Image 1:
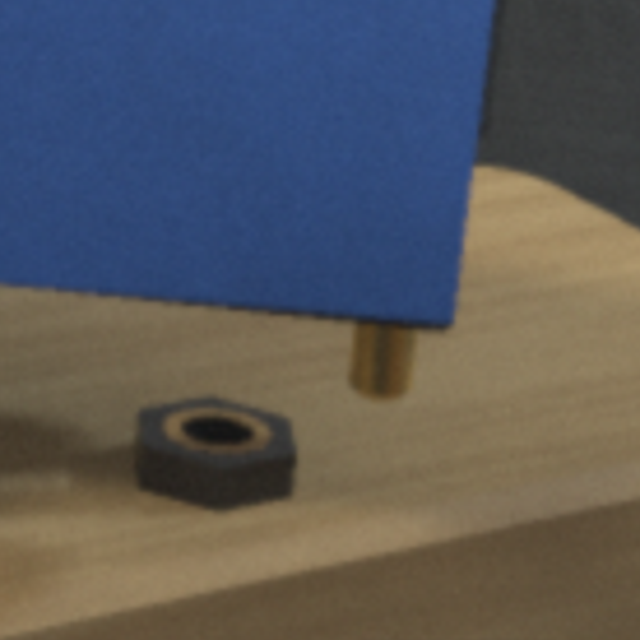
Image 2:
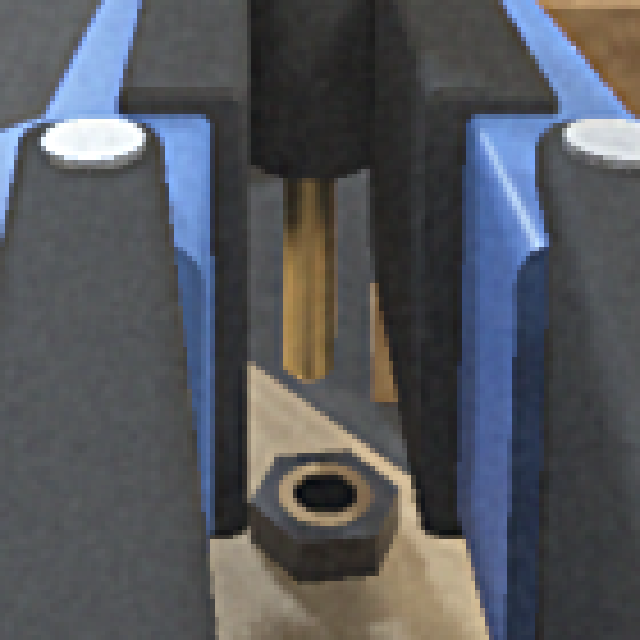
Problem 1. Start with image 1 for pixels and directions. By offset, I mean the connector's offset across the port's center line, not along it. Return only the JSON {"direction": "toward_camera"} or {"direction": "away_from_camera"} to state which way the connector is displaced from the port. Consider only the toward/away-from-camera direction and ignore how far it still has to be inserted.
{"direction": "away_from_camera"}
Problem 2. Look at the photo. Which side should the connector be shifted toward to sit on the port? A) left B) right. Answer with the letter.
A
